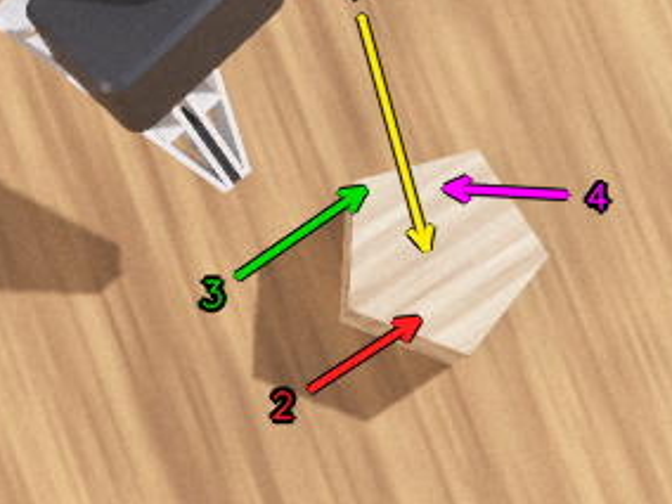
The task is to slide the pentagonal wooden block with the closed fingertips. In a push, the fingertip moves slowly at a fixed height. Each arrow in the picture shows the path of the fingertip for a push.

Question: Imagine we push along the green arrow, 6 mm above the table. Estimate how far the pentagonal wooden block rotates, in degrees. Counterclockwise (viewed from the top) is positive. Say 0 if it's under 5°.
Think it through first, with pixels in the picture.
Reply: The push goes from (238, 275) to (362, 190).
In the picture, it goes mostly right.
The center of mass is at (432, 258). Projected to the push's height, it's at (427, 264).
The push's line passes above the center of mass.
Pushing right, above the center of mass, turns it clockwise.
Answer: -18
